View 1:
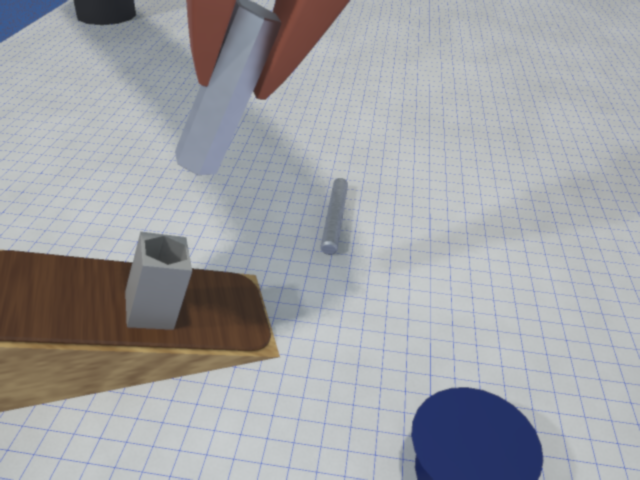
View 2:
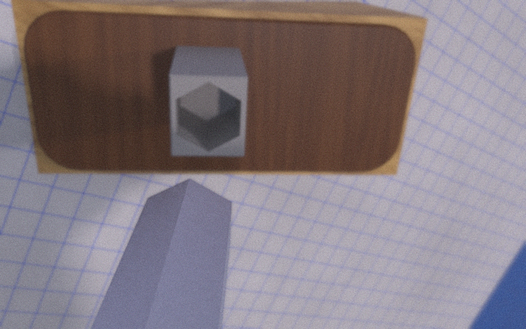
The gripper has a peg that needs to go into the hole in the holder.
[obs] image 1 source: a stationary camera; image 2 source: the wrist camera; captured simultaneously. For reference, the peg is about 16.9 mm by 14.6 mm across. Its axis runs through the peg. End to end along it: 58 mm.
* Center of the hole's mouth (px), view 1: (166, 249)
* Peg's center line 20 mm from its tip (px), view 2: (171, 295)
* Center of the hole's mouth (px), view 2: (208, 117)
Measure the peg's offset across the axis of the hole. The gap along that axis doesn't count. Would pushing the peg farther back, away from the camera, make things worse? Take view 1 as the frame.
Yes
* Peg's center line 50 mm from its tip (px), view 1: (248, 34)
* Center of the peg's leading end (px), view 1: (195, 164)
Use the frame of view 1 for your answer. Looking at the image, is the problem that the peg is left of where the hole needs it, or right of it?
It's right of it.
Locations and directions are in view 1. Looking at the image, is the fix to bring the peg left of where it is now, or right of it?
The fix is to bring it left.
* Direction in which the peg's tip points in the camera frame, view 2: [0.00, -0.43, 0.90]
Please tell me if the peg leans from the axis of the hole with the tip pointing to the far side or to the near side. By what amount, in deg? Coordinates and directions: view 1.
Near side, 1.4°
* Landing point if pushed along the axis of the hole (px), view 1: (173, 241)
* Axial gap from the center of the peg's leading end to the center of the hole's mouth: 35 mm
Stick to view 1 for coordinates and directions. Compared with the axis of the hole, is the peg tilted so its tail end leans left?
No
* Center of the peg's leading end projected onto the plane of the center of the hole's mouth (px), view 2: (194, 141)
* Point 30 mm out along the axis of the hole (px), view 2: (209, 174)
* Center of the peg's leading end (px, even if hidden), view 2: (190, 218)
